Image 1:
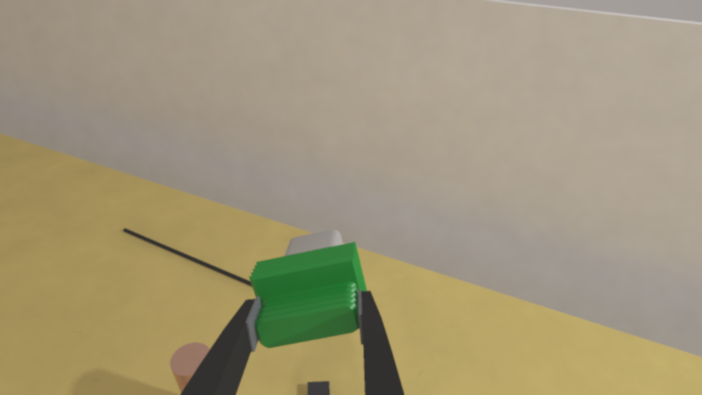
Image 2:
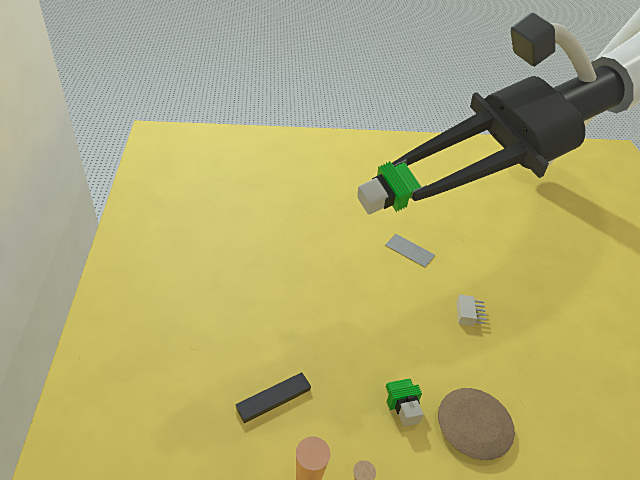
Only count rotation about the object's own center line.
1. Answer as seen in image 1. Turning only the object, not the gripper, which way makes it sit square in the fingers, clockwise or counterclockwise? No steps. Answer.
Clockwise
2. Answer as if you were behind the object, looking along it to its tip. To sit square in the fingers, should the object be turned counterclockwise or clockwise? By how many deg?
Clockwise, 7.8°
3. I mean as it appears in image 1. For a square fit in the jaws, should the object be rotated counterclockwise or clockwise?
Clockwise
